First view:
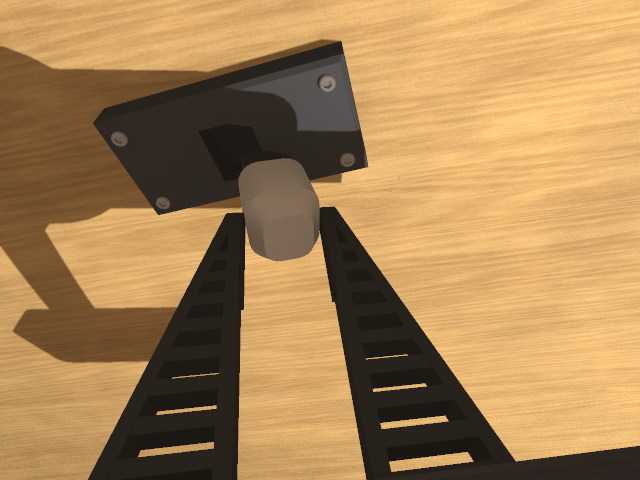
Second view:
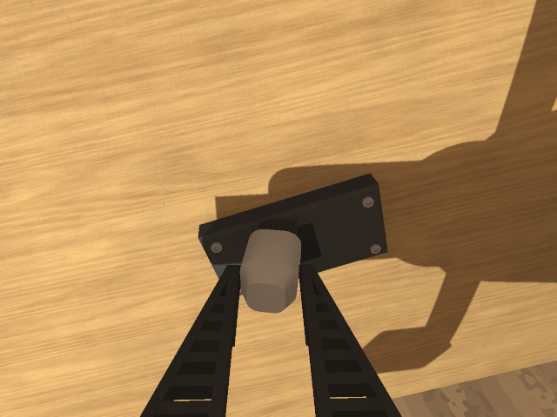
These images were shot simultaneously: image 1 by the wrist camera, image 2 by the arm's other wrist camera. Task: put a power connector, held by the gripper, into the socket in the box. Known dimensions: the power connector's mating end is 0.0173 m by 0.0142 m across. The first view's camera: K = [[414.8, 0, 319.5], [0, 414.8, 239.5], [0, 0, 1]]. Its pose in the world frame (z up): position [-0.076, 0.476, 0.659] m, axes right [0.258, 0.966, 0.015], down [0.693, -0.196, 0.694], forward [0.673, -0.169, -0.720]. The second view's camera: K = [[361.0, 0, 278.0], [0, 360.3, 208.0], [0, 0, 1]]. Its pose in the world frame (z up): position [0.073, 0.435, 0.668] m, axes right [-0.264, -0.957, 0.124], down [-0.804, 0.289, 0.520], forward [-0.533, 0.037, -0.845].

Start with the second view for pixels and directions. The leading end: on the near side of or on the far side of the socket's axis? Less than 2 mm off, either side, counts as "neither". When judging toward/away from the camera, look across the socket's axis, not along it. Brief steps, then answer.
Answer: The second view: leading end at [278, 235], socket at [299, 245]
The first view: leading end at [267, 177], socket at [235, 151]
Let g be the gap along the axis, d the offset away from the second view's camera, and s the offset to the right in the second view
s ≈ -7.2 mm
In the second view it looks -5.7 mm out along the axis: 0.63 g + 0.78 d + 0.03 s = -5.7
In the first view it looks 4.6 mm out along the axis: 0.55 g - 0.72 d + 0.43 s = 4.6
Solving: g = 2.3 mm, d = -8.9 mm
=> Near side
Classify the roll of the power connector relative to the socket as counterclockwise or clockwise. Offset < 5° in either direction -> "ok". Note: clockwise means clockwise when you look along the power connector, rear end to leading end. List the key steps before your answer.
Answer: Across its leading end, its midline runs from [259, 234] to [296, 237]
Matched to the socket, that would run from [260, 238] to [296, 233]
So it's rolled about 16° clockwise
=> Clockwise
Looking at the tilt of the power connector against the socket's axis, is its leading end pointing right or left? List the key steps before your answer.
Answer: Leading end at [278, 235]
30 mm back along its center line: [265, 297]
If it were straight, that would be at [290, 292]
The difference has a component of 25.2 px left
At about 3.19 px/mm, that's 25.2 / 3.19 = 7.9 mm
Its rear end leans asin(7.9 / 30) = 15° that way, so its leading end points right
=> Right
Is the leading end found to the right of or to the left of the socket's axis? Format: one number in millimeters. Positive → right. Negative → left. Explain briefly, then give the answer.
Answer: Leading end at [278, 235], socket at [299, 245]
Gap along the axis ≈ 2.4 mm
Pushed straight in, it lands at [277, 232]
Its miss has a component of 18.4 px left
Scale that way ≈ 2.54 px/mm
Offset = 18.4 / 2.54 = 7.2 mm
=> -7.2
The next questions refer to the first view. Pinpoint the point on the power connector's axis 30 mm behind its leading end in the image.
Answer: [288, 237]
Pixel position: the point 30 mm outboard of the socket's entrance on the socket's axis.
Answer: [219, 219]
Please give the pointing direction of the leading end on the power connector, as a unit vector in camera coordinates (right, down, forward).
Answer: [-0.27, -0.61, 0.75]
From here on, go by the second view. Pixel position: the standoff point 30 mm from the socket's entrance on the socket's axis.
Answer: [315, 300]
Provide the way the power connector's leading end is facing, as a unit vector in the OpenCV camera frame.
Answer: [0.13, -0.59, 0.80]
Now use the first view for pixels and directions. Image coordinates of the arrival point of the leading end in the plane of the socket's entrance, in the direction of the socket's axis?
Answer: [268, 172]
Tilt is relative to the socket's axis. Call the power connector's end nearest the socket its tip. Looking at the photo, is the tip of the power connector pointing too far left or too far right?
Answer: It's pointing too far left.
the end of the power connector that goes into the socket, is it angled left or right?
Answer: left
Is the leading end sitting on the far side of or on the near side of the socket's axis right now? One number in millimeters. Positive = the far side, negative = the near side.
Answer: +4.7
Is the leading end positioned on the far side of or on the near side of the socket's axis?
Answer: Far side
